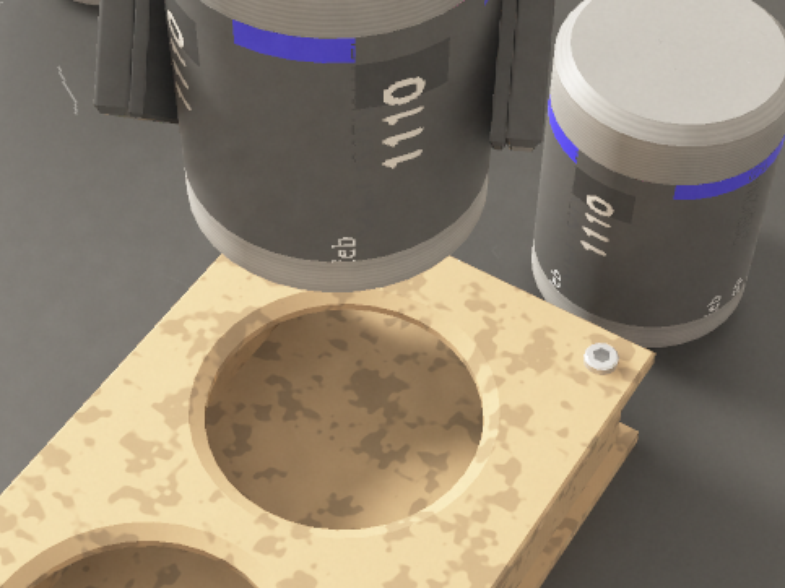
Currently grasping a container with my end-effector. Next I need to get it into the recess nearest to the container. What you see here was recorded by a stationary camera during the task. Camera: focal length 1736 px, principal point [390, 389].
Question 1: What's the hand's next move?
Move the container 1.3 mm away from the camera. Then guide it straight in.
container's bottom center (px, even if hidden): [337, 190]
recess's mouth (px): [344, 405]
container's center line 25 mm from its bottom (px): [334, 17]
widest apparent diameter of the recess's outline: 280 px
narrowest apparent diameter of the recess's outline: 225 px
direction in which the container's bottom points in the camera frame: [-0.01, 0.60, 0.80]
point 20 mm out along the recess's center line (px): [342, 309]
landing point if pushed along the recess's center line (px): [343, 414]
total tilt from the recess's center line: 0.2°
